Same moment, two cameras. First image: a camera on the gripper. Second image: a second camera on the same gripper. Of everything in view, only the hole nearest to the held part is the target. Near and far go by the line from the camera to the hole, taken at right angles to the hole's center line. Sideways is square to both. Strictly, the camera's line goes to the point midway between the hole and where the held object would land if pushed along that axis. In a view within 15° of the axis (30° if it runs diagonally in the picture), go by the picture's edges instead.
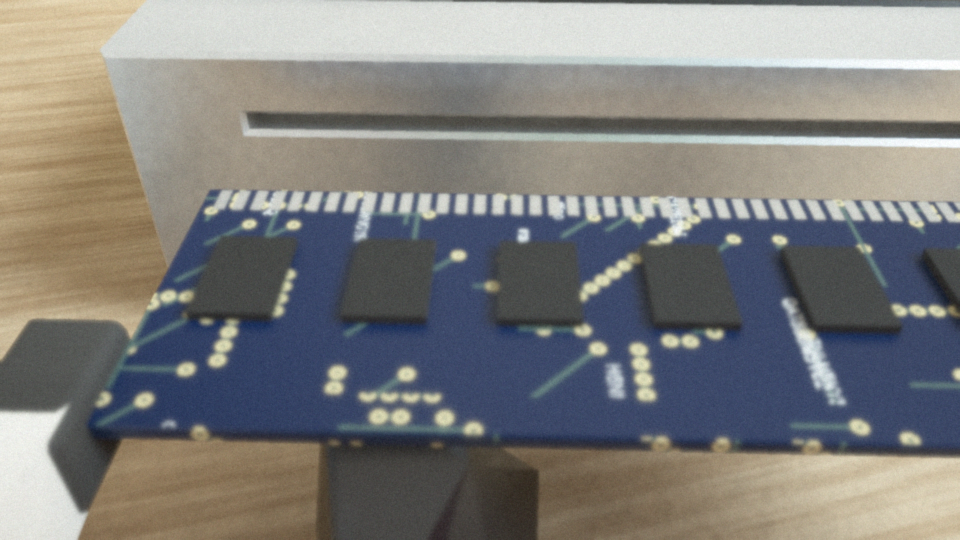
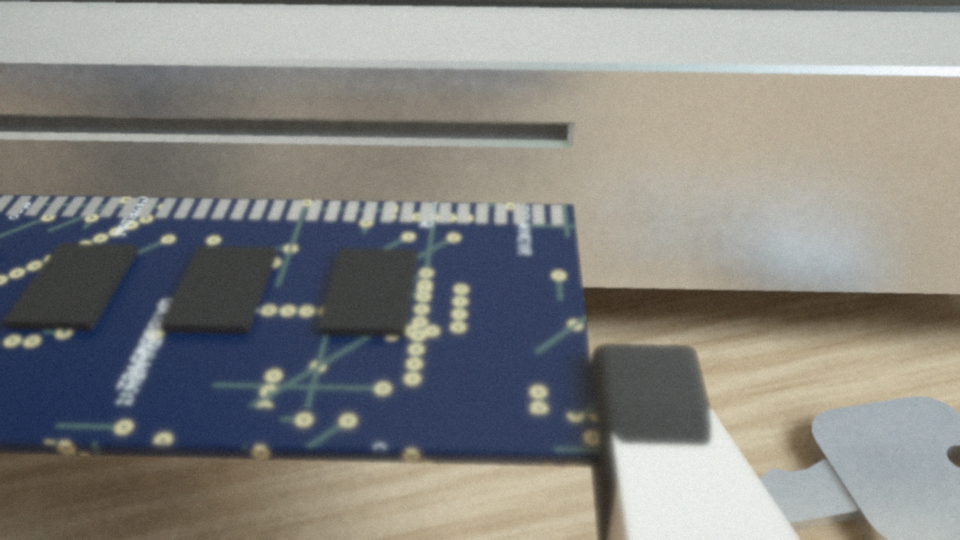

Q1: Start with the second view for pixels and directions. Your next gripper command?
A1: It's lined up and straight, so push it straight in.
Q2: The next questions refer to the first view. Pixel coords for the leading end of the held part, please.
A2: (652, 201)
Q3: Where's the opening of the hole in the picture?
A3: (634, 129)
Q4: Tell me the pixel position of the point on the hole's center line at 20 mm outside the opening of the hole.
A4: (657, 221)
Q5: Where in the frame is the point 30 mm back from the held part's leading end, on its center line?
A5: (701, 409)
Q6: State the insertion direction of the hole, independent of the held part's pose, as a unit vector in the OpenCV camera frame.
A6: [0.03, -0.63, 0.78]
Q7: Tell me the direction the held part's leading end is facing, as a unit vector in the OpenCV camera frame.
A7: [0.03, -0.63, 0.78]
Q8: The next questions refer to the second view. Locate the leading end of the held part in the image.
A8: (129, 201)
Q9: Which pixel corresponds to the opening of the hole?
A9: (176, 129)
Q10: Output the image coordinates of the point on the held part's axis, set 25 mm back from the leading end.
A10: (22, 364)
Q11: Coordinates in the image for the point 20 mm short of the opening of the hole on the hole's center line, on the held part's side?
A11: (116, 221)
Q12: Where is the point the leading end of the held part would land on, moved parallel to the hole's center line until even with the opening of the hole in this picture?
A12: (176, 129)
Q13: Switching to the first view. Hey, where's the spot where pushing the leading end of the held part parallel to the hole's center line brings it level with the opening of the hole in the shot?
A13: (634, 129)
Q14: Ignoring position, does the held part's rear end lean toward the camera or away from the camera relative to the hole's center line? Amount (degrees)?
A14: 0.0 degrees
